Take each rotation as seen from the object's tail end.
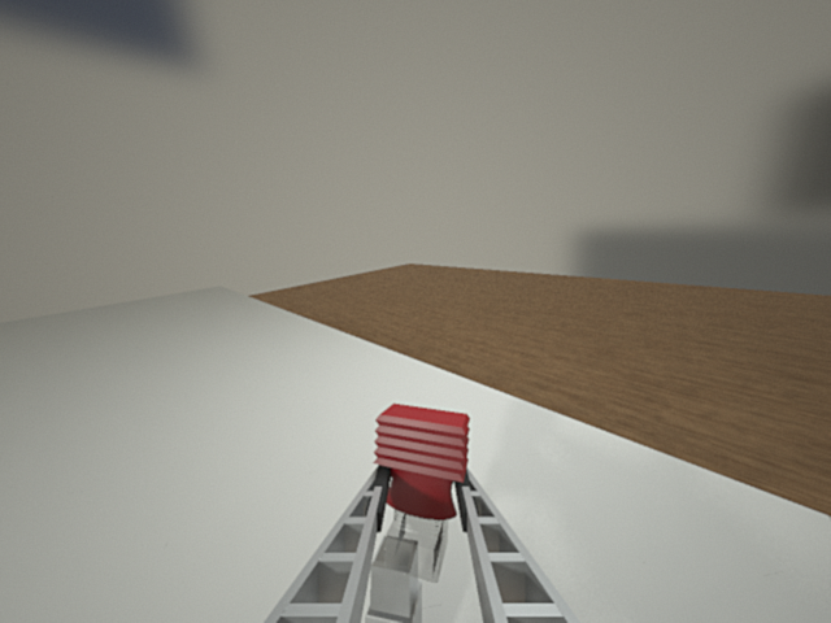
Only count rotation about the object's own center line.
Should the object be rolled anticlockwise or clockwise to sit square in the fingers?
anticlockwise
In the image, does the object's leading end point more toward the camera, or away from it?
away
